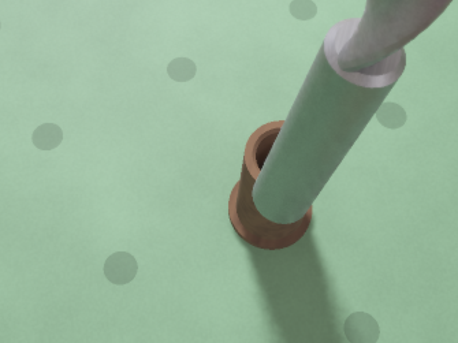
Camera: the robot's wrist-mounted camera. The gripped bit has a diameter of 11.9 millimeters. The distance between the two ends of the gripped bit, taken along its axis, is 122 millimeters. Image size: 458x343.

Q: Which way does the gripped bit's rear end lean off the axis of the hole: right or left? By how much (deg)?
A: Right, 6°
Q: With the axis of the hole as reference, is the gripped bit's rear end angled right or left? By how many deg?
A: Right, 6°
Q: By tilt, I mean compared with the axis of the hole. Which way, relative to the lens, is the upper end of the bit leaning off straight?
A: Away from the lens
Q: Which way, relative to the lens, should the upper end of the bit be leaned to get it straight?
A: Toward the lens
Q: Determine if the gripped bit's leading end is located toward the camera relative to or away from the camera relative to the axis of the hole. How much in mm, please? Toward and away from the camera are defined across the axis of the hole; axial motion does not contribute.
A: Toward, 14.4 mm
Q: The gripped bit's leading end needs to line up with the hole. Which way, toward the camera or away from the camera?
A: Away
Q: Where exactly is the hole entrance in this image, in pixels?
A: [284, 155]
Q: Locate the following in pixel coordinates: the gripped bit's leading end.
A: [279, 198]
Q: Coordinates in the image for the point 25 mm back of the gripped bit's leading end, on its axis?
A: [311, 143]
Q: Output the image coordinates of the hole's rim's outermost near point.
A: [277, 180]
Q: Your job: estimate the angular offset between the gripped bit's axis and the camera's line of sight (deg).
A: 26°
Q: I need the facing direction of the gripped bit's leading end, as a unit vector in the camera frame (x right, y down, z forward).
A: [-0.11, 0.49, 0.86]
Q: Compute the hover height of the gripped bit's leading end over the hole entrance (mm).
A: 9.4 mm
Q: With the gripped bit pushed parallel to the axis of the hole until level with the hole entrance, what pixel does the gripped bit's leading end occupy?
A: [274, 214]
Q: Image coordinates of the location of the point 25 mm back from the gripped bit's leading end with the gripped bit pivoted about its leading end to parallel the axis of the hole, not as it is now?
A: [295, 144]
